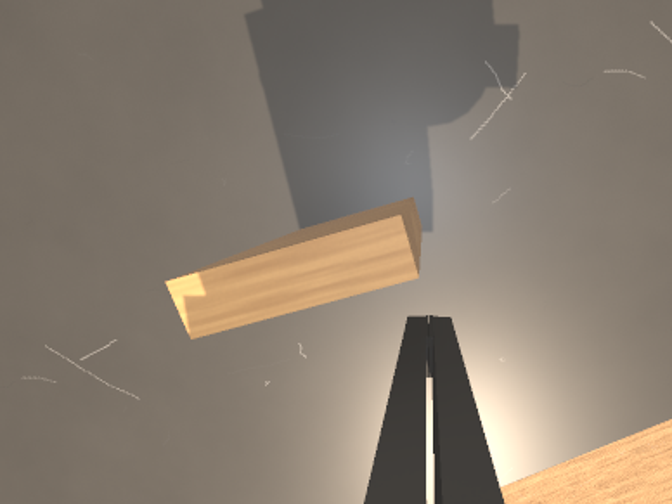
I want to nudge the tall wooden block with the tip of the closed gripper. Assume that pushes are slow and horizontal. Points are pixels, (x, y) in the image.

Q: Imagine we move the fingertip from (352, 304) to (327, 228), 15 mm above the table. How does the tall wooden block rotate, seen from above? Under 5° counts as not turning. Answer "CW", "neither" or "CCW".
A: CW
